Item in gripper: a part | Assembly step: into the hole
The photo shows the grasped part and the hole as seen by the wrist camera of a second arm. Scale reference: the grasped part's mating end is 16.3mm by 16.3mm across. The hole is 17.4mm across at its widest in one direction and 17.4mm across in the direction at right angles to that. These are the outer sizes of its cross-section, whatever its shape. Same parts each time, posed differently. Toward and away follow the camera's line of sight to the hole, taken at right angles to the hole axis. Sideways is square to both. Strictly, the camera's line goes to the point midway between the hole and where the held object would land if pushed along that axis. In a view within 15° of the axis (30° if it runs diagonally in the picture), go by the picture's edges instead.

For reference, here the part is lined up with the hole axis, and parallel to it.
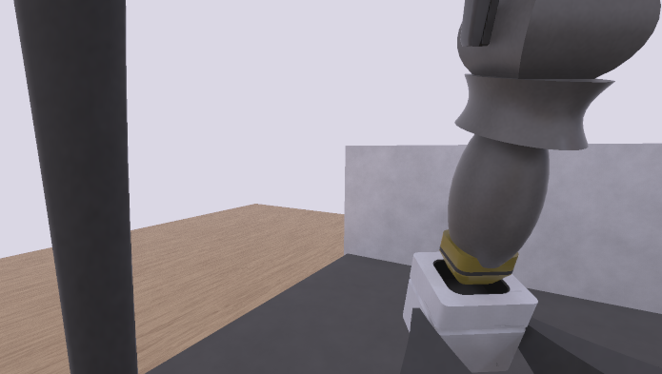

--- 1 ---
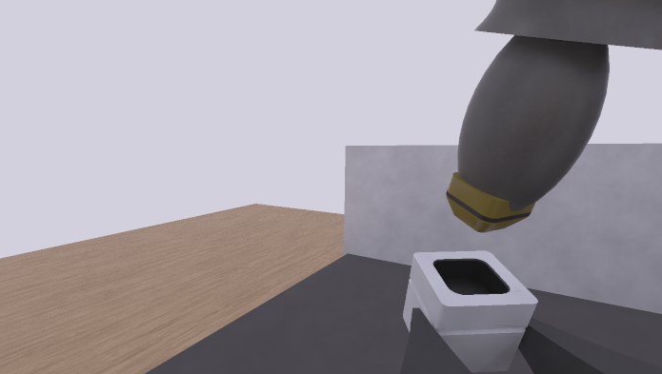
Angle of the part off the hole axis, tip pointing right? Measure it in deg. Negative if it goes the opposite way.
-6.6
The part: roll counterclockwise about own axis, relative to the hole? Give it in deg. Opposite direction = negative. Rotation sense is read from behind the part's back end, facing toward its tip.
19.5
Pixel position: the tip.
(479, 219)
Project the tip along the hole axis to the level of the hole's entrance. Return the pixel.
(463, 277)

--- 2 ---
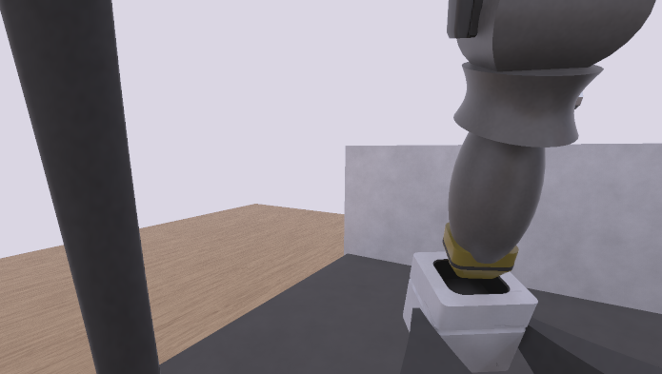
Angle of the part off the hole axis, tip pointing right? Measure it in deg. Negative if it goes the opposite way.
1.7
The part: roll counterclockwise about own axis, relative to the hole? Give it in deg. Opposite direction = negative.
-10.5
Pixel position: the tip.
(472, 266)
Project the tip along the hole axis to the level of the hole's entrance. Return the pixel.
(469, 275)

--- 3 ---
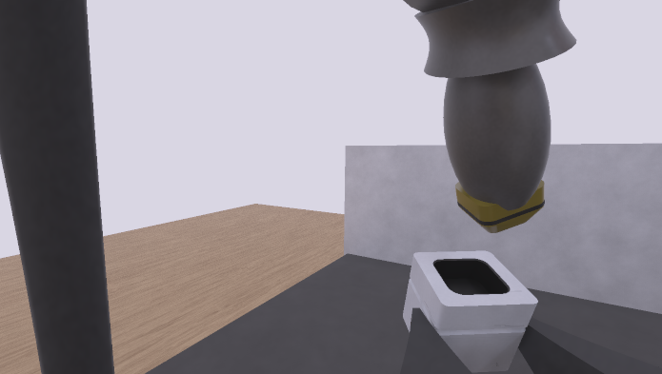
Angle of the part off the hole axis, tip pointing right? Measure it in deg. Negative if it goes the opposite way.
15.8
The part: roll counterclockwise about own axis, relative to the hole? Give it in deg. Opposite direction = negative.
2.9
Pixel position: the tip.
(498, 218)
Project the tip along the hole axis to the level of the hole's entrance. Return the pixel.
(481, 274)

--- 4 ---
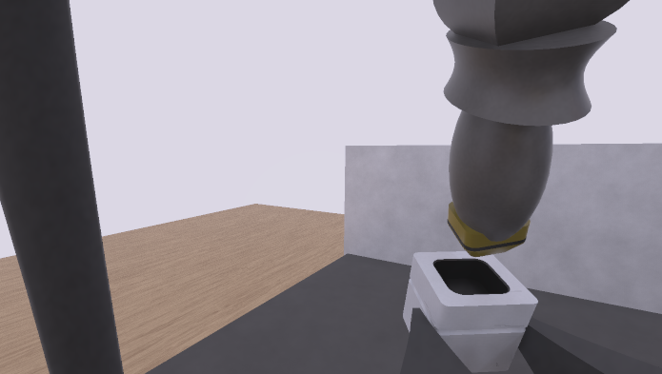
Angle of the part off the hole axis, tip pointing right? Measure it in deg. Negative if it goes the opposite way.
5.1
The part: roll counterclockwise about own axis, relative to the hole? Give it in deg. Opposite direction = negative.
-1.1
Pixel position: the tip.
(481, 242)
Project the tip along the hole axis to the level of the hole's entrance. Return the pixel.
(473, 272)

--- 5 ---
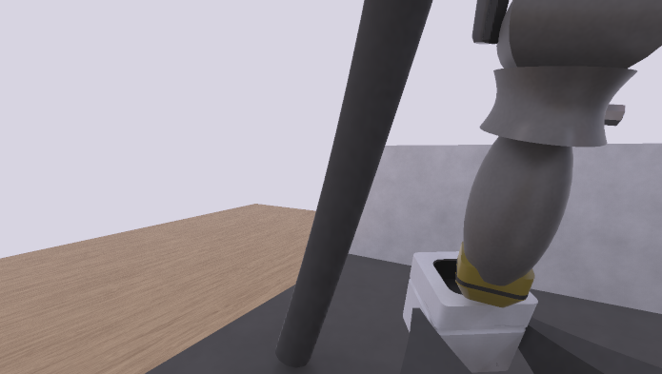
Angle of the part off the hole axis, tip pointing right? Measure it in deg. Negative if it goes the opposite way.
0.0
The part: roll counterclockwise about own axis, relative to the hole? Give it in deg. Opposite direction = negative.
-26.2
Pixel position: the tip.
(483, 292)
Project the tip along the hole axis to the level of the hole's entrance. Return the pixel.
(482, 298)

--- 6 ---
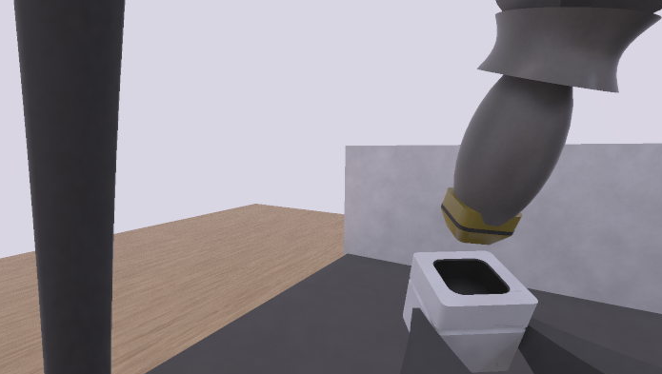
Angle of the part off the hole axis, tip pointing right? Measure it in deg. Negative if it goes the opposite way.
-7.2
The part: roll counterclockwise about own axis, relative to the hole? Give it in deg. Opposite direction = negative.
-1.0
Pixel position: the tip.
(468, 233)
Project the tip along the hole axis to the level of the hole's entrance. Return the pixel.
(459, 267)

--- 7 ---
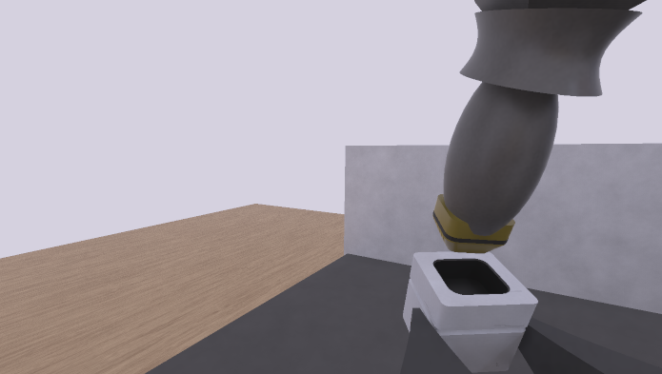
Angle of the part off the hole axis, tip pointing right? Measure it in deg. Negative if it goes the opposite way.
-4.0
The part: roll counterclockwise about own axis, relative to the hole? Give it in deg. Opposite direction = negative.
-4.9
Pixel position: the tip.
(462, 241)
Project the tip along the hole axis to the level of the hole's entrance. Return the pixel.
(453, 275)
